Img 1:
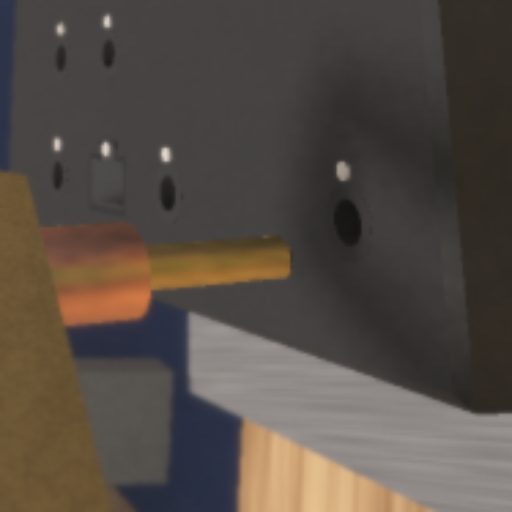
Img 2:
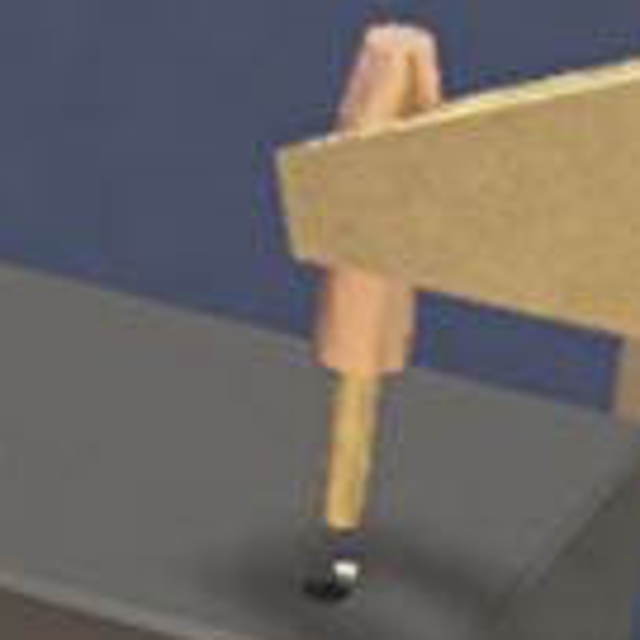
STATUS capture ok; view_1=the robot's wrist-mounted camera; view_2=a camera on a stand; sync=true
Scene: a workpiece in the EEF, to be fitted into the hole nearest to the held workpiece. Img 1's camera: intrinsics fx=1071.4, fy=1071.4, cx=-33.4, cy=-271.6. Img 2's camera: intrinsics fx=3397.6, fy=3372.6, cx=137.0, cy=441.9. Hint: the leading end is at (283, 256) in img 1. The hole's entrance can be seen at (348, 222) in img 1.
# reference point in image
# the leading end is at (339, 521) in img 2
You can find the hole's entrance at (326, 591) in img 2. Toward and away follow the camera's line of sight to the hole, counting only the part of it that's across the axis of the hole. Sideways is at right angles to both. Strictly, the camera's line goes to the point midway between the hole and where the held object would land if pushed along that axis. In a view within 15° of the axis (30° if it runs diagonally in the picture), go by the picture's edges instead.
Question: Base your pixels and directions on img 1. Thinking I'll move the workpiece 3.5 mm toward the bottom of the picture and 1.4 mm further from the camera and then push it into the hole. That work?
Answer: Not yet. That move goes the wrong way. Swing the workpiece's rear end 5° toward the top of the picture, pivoting on its leading end. Shift the workpiece 3.5 mm toward the top of the picture and 1.4 mm further from the camera. Then guide it straight in.

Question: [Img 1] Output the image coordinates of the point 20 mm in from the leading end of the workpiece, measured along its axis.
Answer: (111, 271)

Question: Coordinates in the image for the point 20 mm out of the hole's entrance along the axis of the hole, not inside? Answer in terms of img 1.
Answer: (183, 215)

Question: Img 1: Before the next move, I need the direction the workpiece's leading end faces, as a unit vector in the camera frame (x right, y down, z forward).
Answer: [0.94, 0.09, 0.33]

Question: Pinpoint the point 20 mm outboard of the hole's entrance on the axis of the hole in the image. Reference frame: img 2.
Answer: (349, 401)

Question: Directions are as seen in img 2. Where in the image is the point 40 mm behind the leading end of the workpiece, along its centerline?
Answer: (388, 132)

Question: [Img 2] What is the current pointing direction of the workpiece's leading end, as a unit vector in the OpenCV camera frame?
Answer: [-0.08, 0.87, 0.49]

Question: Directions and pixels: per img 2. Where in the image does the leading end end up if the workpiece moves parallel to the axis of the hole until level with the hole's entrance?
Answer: (329, 609)

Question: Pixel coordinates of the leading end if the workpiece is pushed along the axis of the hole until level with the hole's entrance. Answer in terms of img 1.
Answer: (359, 258)

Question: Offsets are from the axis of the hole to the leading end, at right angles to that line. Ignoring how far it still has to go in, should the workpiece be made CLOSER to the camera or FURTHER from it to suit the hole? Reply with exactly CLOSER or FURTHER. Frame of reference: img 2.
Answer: FURTHER

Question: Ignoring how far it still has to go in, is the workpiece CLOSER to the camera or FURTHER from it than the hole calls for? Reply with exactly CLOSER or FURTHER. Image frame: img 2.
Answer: CLOSER
